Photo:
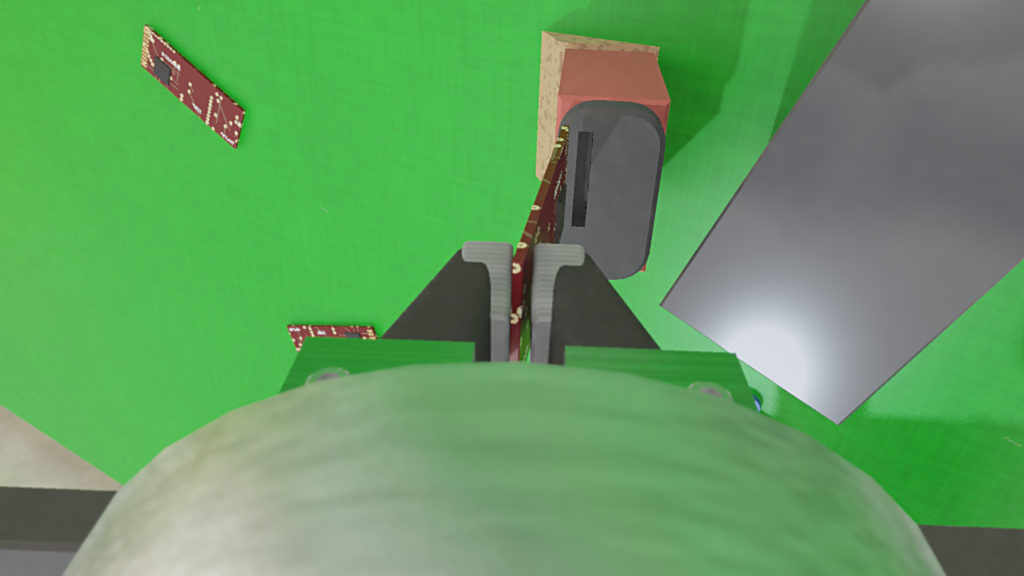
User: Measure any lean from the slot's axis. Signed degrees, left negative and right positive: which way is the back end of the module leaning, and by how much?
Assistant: -4.1°

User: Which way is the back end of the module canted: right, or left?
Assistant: It's canted left.

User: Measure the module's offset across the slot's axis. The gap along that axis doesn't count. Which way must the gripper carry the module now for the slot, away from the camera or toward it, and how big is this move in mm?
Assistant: Away from the camera, 5 mm.

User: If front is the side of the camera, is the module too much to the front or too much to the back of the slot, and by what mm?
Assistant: Too much to the front, 5 mm.

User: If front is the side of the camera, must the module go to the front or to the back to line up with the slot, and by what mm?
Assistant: To the back, 5 mm.

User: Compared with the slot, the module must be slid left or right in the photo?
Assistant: Right

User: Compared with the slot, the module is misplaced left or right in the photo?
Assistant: Left

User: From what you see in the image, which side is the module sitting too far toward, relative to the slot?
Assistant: The left
